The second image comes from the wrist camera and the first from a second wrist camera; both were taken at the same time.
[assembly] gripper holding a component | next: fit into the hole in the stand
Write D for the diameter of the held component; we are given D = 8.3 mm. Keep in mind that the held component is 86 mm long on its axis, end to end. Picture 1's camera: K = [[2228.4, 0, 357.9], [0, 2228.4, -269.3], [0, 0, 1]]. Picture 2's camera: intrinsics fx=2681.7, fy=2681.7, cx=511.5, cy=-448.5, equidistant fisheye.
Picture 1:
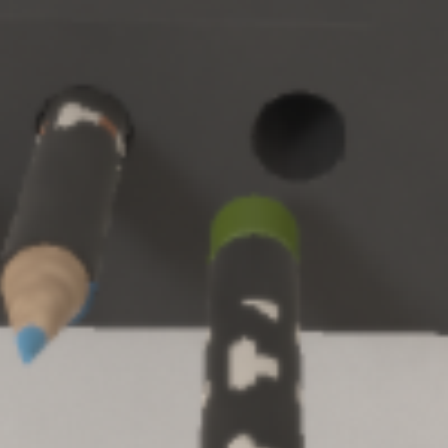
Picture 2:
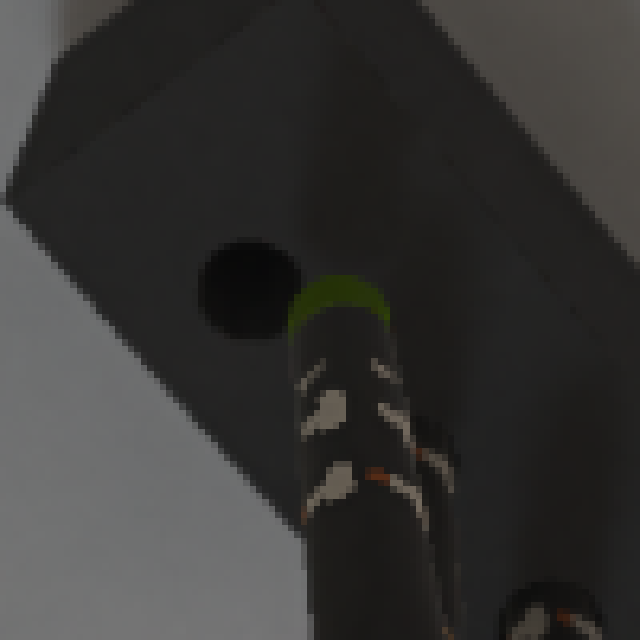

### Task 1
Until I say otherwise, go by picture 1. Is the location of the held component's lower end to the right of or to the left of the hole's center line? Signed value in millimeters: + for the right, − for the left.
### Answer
-4.1

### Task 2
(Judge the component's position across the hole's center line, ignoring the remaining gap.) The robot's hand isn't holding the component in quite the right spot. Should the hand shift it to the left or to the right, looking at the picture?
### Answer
It should shift it to the right.

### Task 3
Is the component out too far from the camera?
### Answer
Yes

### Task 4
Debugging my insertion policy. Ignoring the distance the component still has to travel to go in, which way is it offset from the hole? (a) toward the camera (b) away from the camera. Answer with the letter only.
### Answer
b

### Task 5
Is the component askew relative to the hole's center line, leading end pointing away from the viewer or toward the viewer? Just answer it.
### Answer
Toward

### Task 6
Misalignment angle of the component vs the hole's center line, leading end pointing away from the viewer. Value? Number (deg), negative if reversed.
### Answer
-4
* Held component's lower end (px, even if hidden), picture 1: (254, 230)
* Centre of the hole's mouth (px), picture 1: (299, 137)
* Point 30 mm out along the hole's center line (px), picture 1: (300, 268)
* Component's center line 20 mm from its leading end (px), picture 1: (253, 340)
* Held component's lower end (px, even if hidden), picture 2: (339, 317)
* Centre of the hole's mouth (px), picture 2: (250, 291)
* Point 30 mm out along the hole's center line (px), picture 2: (235, 438)
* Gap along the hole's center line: 7.7 mm
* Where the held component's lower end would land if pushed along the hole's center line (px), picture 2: (339, 283)
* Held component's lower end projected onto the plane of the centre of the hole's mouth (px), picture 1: (255, 198)

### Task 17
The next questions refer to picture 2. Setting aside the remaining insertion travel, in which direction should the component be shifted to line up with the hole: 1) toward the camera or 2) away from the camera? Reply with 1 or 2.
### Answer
2

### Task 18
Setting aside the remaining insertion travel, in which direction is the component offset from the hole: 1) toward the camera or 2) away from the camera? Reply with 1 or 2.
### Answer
1

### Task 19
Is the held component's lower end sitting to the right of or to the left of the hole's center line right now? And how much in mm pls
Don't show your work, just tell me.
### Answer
Right, 7.5 mm
